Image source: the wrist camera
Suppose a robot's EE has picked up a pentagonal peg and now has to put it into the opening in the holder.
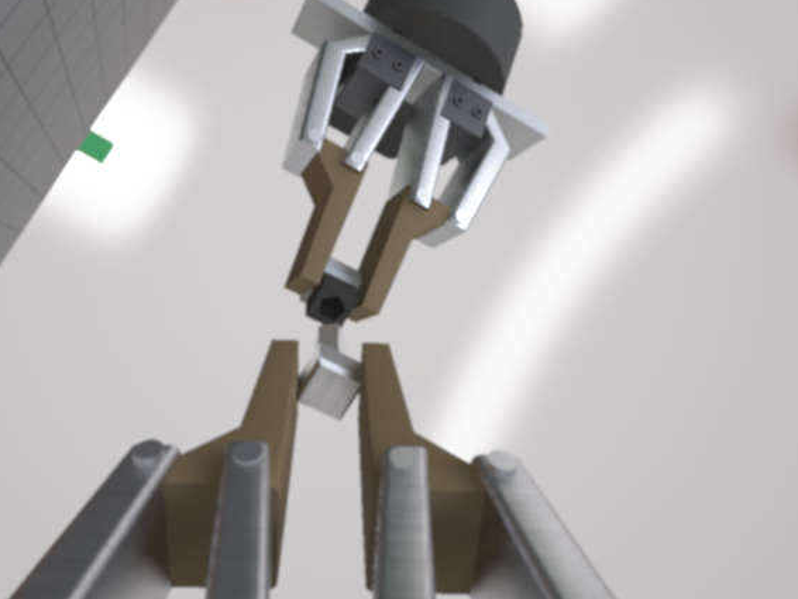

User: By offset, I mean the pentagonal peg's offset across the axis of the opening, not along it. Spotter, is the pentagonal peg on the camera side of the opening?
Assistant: Yes
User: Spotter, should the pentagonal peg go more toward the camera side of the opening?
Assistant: No
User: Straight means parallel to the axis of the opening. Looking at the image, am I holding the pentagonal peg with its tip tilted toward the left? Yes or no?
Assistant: No
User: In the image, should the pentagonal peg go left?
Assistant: No
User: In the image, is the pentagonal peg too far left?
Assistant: Yes
